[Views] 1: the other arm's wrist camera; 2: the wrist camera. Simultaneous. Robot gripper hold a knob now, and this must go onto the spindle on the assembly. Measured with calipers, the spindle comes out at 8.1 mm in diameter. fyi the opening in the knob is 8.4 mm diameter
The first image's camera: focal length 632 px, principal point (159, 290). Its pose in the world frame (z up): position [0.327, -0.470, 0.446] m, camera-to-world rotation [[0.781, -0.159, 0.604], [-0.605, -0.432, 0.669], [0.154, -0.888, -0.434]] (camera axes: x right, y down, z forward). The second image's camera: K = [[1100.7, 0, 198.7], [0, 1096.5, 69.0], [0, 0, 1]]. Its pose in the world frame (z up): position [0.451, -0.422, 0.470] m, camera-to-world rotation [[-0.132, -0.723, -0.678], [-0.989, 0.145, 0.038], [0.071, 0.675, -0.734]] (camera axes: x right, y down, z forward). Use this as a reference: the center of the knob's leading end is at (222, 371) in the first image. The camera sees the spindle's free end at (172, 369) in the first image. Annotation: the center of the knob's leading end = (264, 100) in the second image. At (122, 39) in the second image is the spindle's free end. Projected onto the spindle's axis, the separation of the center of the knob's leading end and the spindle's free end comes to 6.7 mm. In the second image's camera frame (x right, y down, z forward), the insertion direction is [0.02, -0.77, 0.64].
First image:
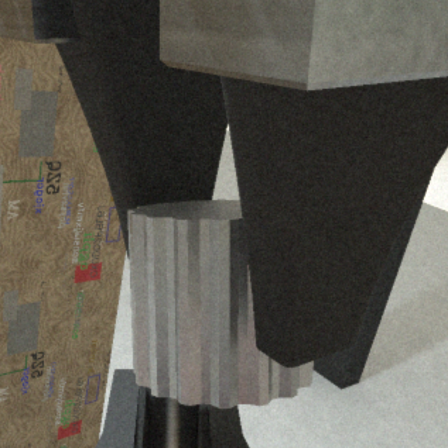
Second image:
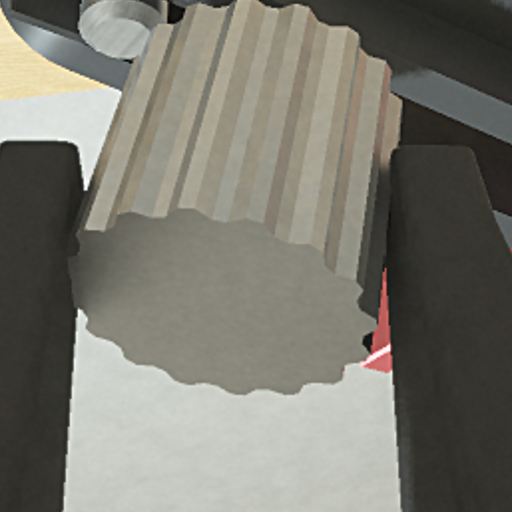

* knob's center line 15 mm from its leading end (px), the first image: (222, 261)
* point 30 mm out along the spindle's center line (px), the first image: (173, 179)
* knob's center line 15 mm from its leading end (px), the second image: (231, 237)
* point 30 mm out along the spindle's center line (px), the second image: (95, 343)
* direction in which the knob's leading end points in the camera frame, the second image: [0.21, -0.69, 0.69]
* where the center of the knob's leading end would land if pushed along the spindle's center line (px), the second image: (263, 42)
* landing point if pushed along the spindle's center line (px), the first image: (220, 412)

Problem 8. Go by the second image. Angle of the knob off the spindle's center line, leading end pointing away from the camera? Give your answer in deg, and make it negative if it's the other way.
5

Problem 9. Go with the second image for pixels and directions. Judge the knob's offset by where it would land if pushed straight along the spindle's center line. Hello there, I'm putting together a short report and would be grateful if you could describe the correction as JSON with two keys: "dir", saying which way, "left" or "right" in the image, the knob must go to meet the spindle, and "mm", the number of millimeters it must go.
{"dir": "left", "mm": 12.8}

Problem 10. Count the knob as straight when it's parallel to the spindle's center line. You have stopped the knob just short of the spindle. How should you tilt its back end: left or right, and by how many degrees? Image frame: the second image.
Right, 11°

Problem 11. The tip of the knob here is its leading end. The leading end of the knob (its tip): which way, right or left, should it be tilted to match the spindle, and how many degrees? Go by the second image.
Left, 11°

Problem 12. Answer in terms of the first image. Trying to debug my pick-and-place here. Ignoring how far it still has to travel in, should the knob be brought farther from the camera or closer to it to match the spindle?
Farther

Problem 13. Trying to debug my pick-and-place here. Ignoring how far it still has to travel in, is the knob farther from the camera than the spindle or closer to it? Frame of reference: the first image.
Closer

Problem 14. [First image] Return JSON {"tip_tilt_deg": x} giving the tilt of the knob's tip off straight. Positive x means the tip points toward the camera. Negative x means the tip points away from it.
{"tip_tilt_deg": 12}
